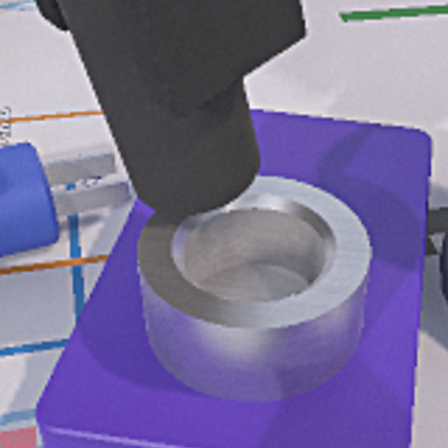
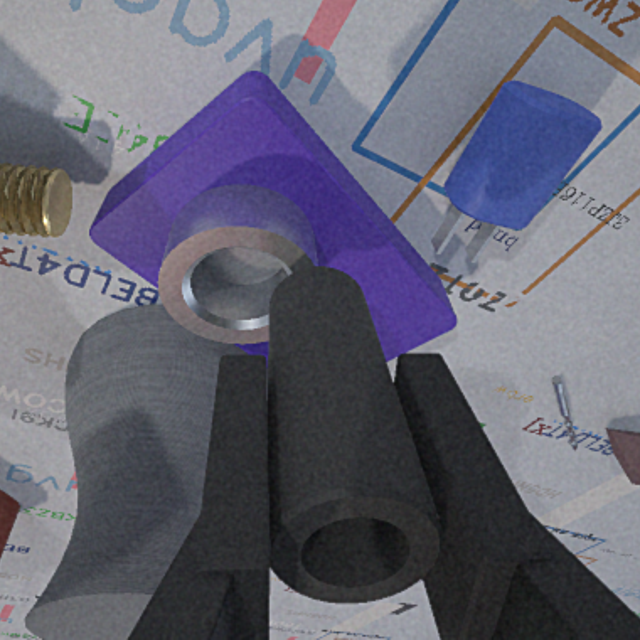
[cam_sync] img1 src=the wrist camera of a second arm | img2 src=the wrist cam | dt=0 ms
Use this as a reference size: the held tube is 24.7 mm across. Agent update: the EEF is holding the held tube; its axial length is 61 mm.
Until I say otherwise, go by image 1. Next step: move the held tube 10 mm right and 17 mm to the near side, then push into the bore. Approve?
Not yet. Tilt the held tube's tail end 10° right and 8° to the far side, pivoting on its tip. Then make that move, and push it straight in.
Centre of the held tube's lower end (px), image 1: [196, 166]
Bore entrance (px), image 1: [254, 244]
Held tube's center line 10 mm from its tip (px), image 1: [183, 127]
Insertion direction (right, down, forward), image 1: [-0.04, 0.73, 0.68]
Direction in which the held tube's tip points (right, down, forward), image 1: [0.12, 0.61, 0.78]
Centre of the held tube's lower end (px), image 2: [317, 309]
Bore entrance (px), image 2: [239, 291]
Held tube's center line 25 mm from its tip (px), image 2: [327, 376]
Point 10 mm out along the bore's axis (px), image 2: [237, 320]
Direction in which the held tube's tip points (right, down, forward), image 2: [-0.03, -0.41, 0.91]
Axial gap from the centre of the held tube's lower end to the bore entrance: 5 mm
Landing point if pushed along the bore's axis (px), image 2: [315, 295]
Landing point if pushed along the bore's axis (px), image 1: [197, 188]
